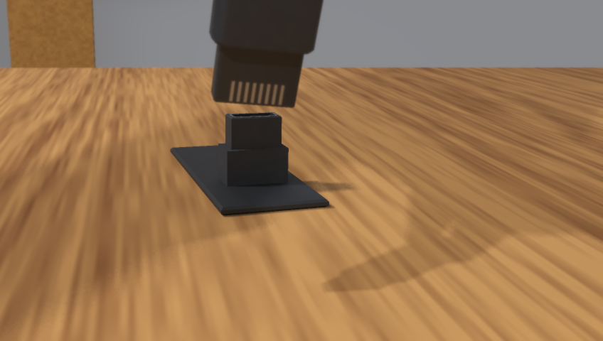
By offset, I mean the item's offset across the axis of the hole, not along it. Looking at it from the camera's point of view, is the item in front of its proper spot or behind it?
front

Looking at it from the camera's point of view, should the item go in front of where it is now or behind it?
behind

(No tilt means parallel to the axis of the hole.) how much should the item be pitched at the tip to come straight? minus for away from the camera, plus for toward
+12°

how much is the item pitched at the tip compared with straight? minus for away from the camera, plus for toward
-12°

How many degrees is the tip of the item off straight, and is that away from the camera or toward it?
12°, away from the camera

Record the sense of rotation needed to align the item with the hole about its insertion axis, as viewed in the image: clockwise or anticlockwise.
anticlockwise

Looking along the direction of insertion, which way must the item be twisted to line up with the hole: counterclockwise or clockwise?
counterclockwise

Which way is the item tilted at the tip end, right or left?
Left
